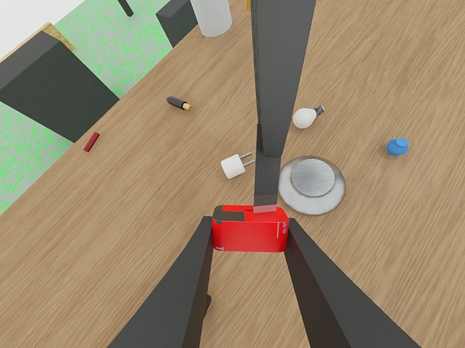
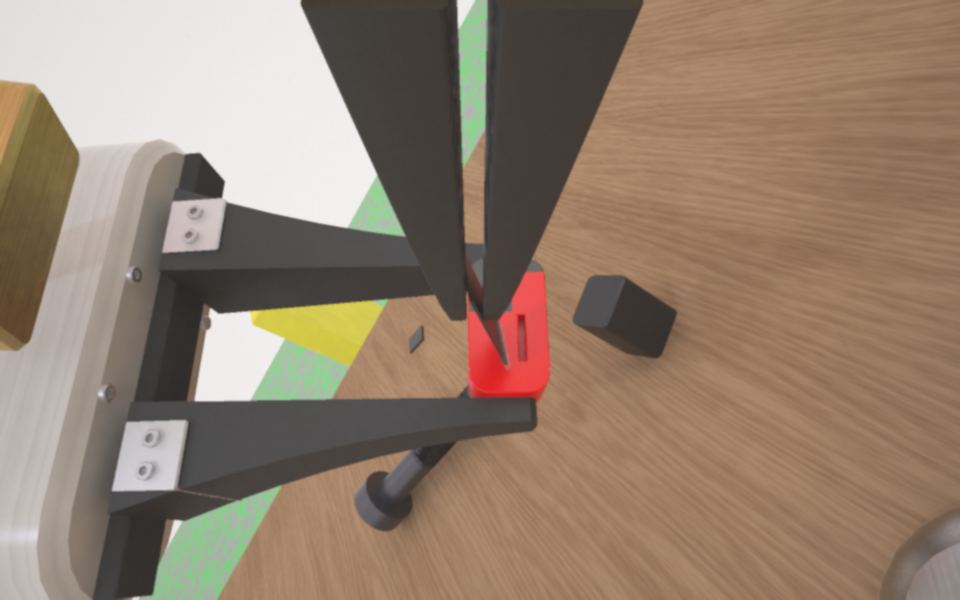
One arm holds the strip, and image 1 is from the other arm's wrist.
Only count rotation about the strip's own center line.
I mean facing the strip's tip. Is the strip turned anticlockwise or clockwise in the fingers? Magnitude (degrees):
10° clockwise
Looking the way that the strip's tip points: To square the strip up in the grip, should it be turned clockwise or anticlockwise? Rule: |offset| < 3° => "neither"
Clockwise
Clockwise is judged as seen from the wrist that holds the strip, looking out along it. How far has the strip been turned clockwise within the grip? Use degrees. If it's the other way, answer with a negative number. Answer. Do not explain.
-10
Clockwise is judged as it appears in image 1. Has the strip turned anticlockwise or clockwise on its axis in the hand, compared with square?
Anticlockwise
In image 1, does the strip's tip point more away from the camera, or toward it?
Away
